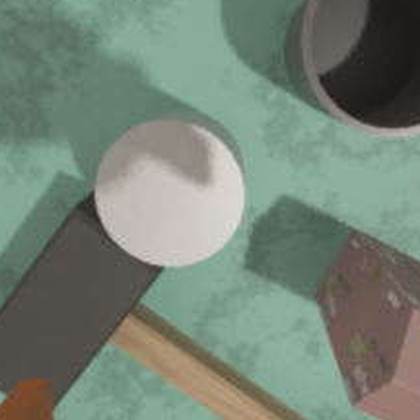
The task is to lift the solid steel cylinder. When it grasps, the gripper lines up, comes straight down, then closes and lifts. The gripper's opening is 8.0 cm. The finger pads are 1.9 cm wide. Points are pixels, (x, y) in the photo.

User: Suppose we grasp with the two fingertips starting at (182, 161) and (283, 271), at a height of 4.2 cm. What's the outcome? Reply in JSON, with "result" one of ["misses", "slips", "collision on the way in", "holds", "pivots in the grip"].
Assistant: {"result": "collision on the way in"}
